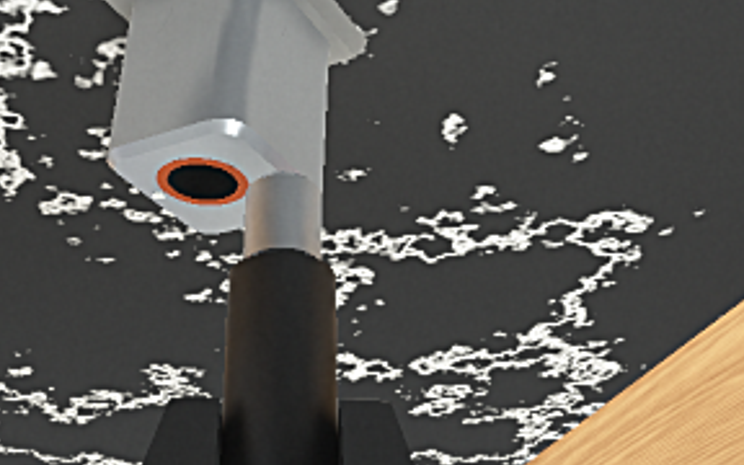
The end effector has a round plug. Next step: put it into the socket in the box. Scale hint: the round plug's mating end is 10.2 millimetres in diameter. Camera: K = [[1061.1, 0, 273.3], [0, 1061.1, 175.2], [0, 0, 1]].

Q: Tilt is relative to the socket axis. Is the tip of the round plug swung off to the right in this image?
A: No.
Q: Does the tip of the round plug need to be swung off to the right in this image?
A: Yes.
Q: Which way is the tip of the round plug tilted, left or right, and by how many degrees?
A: Left, 2 degrees
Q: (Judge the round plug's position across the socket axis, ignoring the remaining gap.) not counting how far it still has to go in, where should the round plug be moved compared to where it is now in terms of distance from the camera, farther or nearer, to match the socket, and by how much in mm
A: farther, 12.6 mm
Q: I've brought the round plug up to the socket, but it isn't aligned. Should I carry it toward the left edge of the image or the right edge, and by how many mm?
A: The left edge, 11.4 mm
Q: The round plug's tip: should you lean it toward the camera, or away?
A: toward
